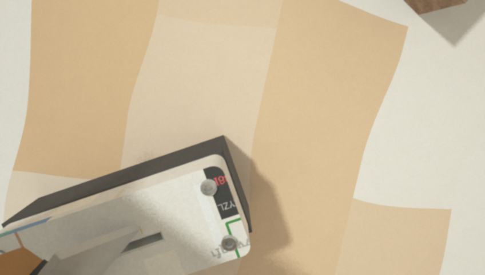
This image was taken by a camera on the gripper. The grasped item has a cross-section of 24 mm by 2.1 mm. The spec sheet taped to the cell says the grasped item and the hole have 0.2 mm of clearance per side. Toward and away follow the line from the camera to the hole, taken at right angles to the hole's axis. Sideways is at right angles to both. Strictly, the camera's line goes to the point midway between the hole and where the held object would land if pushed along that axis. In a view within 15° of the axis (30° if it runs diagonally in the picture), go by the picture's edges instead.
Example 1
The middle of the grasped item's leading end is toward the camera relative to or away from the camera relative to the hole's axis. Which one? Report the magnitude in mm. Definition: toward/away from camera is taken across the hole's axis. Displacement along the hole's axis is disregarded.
Away, 2.5 mm

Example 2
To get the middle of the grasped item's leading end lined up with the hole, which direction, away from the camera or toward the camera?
Toward

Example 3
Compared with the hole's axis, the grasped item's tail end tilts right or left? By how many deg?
Left, 20.8 degrees

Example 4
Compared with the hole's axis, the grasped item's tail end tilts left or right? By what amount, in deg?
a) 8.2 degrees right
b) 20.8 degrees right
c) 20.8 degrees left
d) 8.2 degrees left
c

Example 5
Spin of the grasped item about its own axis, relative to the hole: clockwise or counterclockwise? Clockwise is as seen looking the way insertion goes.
Counterclockwise

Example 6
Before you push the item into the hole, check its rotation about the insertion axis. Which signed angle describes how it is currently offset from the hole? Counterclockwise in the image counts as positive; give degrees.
+31.6°

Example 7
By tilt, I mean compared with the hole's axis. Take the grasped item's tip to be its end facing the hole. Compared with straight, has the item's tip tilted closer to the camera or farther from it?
Farther from the camera.
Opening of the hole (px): (121, 249)
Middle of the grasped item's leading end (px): (113, 256)
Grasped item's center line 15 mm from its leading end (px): (79, 272)
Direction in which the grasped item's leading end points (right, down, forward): [0.26, 0.03, 0.97]

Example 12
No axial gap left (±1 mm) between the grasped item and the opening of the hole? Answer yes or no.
Yes
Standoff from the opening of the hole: 0.8 mm
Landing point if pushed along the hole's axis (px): (114, 255)
